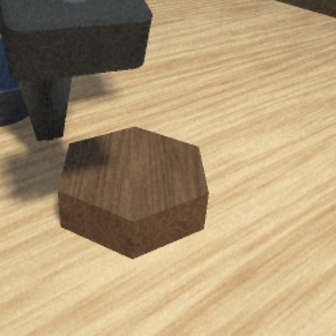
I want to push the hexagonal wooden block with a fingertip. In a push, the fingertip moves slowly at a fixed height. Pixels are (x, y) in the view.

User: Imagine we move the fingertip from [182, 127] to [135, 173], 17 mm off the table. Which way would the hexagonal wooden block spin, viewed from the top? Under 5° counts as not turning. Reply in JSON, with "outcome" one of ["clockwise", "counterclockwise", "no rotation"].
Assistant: {"outcome": "no rotation"}
